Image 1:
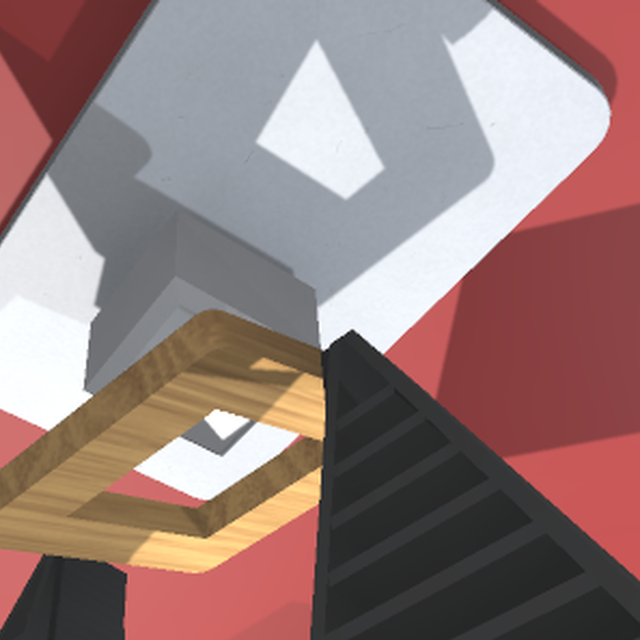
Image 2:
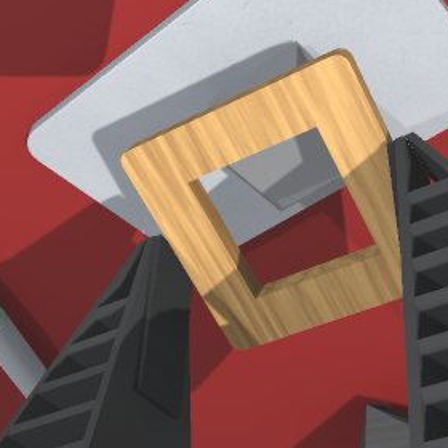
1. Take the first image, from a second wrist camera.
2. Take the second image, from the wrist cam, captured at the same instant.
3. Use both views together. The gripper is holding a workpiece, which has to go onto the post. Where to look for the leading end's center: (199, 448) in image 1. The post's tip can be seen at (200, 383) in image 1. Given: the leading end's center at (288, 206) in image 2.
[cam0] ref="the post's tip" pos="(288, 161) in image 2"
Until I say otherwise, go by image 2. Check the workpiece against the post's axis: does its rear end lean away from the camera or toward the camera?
Toward
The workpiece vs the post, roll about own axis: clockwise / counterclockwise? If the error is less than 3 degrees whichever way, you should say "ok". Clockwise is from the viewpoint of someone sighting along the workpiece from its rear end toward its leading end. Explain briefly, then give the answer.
Across its leading end, its midline runs from (230, 98) to (341, 305)
Matched to the post, that would run from (211, 109) to (360, 297)
So it's rolled about 10° clockwise
=> Clockwise
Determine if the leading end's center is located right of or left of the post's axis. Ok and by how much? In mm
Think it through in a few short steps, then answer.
Leading end at (288, 206), post at (288, 161)
Gap along the axis ≈ 11.9 mm
Pushed straight on, it lands at (288, 161)
Its miss has a component of 0.0 px left
Scale that way ≈ 5.26 px/mm
Offset = 0.0 / 5.26 = 0.0 mm
=> 0.0 mm
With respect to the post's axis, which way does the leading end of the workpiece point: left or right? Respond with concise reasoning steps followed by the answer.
Leading end at (288, 206)
10 mm back along its center line: (278, 231)
If it were straight, that would be at (289, 248)
The difference has a component of 10.5 px left
At about 5.85 px/mm, that's 10.5 / 5.85 = 1.8 mm
Its rear end leans asin(1.8 / 10) = 10° that way, so its leading end points right
=> Right
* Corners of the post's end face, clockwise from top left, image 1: (179, 304), (301, 369), (218, 453), (102, 397)
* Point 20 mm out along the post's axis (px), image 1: (199, 496)
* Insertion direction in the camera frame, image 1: [0.00, -0.75, 0.66]
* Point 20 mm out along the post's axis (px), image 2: (289, 240)
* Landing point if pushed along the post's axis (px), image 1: (200, 383)
